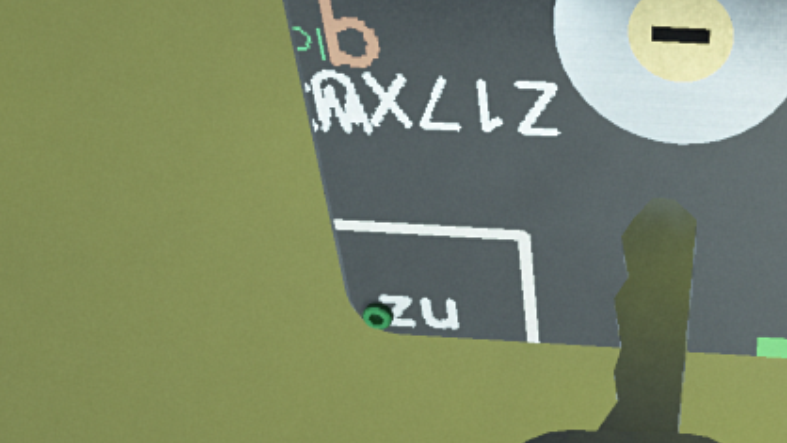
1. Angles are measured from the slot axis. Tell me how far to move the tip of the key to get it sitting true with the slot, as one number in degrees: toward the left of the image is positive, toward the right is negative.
-2°
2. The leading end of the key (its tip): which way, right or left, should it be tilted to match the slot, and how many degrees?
Right, 2°
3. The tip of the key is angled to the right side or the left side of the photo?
It is angled to the left side.
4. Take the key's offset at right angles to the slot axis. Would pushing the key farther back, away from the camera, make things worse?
Yes
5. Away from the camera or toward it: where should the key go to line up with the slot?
Toward it
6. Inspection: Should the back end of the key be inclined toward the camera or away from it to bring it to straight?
The back end should be inclined 5° toward the camera.
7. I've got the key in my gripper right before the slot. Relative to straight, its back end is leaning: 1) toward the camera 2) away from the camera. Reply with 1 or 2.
2
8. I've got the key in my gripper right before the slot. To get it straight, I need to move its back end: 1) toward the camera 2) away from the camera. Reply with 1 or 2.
1
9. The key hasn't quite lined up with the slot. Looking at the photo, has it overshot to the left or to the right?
It has overshot to the right.
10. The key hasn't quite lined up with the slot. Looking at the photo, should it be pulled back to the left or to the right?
It should be pulled back to the left.
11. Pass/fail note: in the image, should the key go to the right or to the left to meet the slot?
To the left
